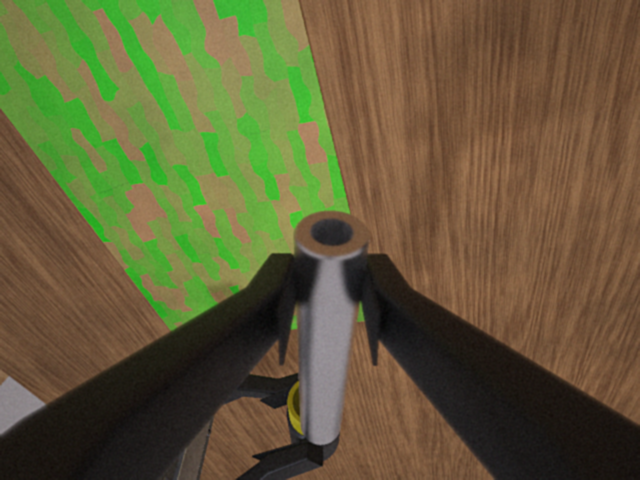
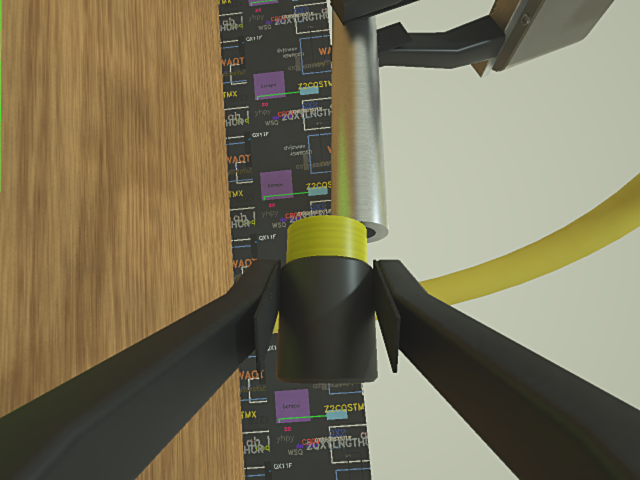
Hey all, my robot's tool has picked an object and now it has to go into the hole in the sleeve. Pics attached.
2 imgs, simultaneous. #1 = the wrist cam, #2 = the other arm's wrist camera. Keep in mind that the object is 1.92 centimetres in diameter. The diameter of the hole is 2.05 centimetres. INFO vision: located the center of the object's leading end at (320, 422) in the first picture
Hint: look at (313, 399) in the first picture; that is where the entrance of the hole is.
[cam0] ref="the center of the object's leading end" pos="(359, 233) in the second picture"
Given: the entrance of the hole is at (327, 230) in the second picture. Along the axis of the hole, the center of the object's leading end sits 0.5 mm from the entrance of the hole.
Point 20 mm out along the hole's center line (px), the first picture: (312, 379)
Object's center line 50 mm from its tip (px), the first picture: (324, 366)
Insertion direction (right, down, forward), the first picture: [0.00, 0.76, 0.65]
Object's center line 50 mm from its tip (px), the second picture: (356, 113)
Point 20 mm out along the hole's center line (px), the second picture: (327, 175)
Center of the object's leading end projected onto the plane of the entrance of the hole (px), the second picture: (359, 234)
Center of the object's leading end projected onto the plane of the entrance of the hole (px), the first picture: (320, 422)

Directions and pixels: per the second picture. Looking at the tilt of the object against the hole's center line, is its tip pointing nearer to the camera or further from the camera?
Nearer

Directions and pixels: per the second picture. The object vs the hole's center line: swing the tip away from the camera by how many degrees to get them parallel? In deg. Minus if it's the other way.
2

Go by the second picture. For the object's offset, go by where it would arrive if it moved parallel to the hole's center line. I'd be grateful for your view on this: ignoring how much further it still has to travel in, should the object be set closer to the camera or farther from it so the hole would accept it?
closer

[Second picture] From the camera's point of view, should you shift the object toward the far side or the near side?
The near side
